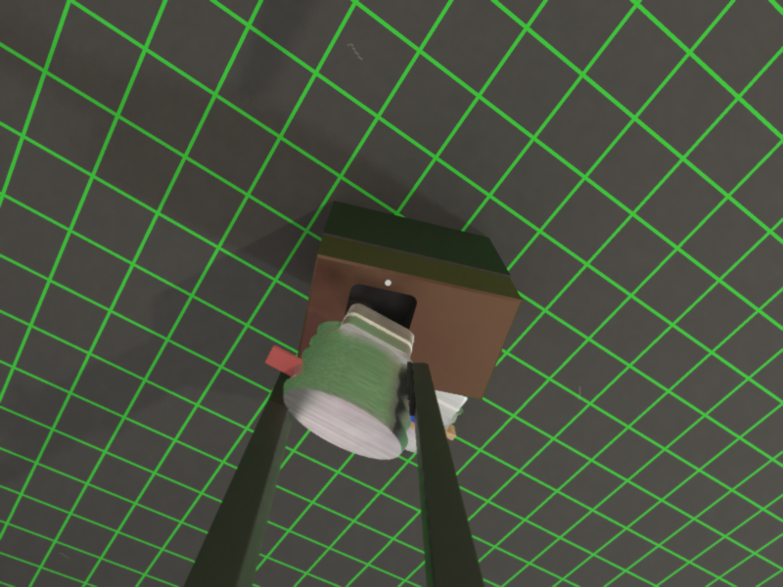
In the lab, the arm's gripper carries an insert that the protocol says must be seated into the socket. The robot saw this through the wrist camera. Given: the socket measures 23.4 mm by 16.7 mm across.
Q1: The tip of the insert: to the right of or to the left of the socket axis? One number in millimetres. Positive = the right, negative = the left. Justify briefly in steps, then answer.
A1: Leading end at x=374, y=335, socket at x=380, y=310
Gap along the axis ≈ 12.8 mm
Pushed straight in, it lands at x=375, y=316
Its miss has a component of 4.6 px to the left
Scale that way ≈ 2.87 px/mm
Offset = 4.6 / 2.87 = 1.6 mm
Final answer: -1.6
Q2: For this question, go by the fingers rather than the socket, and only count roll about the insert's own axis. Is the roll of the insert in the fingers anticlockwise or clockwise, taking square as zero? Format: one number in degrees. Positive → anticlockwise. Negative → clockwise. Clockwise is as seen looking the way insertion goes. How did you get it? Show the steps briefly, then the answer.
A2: Across its leading end, its midline runs from x=345, y=319 to x=404, y=350
Square in the fingers, that would run from x=342, y=331 to x=408, y=338
So it's rolled about 26° clockwise
Final answer: -26
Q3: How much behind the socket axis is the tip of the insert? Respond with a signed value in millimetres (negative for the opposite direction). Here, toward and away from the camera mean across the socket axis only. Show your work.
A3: Leading end at x=374, y=335, socket at x=380, y=310
Gap along the axis ≈ 12.8 mm
Pushed straight in, it lands at x=375, y=316
Its miss has a component of 5.8 px away from the viewer
Scale that way ≈ 2.53 px/mm
Offset = 5.8 / 2.53 = 2.3 mm
Final answer: +2.3
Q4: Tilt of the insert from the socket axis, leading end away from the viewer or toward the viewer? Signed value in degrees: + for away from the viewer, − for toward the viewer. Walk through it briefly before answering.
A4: Leading end at x=374, y=335
30 mm back along its center line: x=356, y=387
If it were straight, that would be at x=372, y=391
The difference has a component of 2.9 px toward the viewer
At about 3.0 px/mm, that's 2.9 / 3.0 = 1.0 mm
Its tail end leans asin(1.0 / 30) = 2° that way, so its leading end points away from the viewer
Final answer: +2
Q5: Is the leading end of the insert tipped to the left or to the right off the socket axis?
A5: right
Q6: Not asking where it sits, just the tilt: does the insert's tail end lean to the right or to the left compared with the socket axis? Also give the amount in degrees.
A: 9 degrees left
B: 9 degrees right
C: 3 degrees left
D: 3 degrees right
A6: A
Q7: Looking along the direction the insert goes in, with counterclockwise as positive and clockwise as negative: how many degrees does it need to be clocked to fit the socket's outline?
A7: 14°
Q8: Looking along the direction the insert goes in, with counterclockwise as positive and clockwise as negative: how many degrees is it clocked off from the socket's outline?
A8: -14°
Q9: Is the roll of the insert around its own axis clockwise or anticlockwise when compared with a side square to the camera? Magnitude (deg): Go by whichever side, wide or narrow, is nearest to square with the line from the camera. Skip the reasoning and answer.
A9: 10 degrees clockwise
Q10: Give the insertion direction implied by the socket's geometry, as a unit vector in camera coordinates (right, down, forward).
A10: [-0.01, -0.43, 0.90]
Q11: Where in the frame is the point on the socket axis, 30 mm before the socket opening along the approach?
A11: x=379, y=358
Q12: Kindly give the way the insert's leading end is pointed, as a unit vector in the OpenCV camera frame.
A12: [0.14, -0.40, 0.91]
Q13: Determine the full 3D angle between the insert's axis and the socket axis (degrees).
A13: 9
